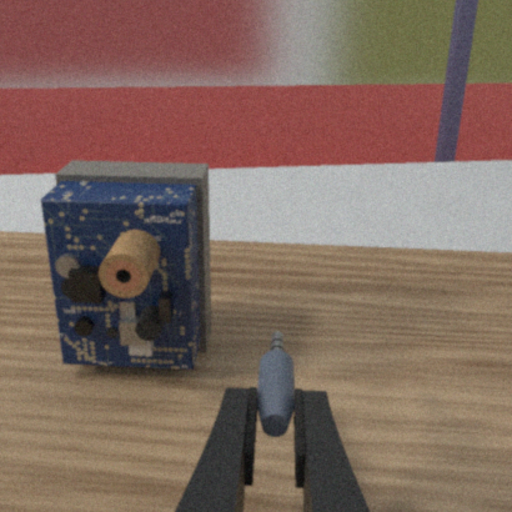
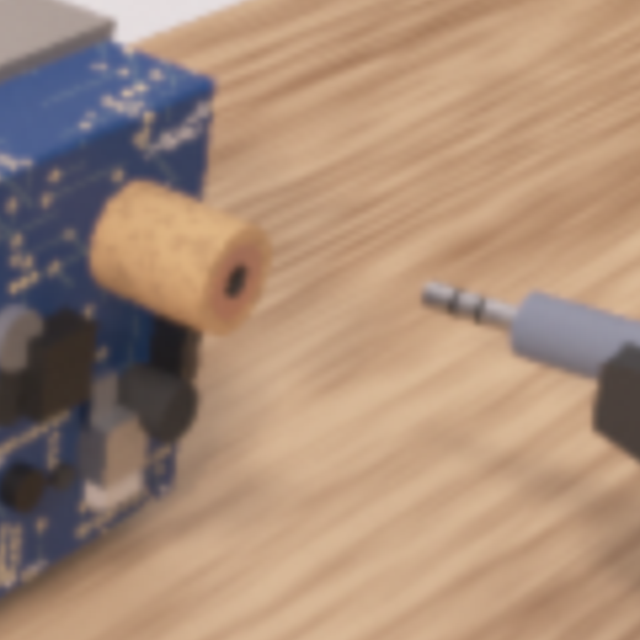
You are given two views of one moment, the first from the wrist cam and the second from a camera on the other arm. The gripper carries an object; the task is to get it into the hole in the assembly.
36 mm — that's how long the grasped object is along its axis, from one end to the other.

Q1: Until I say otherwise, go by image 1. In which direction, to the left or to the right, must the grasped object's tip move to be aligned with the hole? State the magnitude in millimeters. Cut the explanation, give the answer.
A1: left, 42.8 mm
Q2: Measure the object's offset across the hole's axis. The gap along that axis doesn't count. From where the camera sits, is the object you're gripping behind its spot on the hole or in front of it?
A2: Behind
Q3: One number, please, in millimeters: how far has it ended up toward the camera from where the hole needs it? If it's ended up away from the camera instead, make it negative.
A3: -5.8 mm
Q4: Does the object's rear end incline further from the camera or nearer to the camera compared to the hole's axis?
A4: nearer
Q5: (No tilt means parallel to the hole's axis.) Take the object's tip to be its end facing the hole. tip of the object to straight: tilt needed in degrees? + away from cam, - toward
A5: -6°
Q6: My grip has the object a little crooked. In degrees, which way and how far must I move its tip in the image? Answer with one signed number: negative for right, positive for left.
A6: 2°
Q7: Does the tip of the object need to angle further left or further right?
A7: Further left
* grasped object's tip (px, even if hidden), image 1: (277, 336)
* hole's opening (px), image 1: (123, 276)
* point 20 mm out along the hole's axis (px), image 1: (99, 319)
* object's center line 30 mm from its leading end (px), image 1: (275, 406)
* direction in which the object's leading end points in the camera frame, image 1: [0.06, -0.26, 0.96]
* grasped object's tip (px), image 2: (426, 294)
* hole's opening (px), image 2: (236, 281)
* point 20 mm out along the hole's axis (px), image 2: (393, 348)
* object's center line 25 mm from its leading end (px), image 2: (612, 349)
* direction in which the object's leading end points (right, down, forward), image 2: [-0.74, -0.25, 0.63]
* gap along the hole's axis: 1.1 mm
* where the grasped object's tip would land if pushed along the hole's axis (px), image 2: (418, 291)
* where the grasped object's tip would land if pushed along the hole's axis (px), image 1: (277, 334)
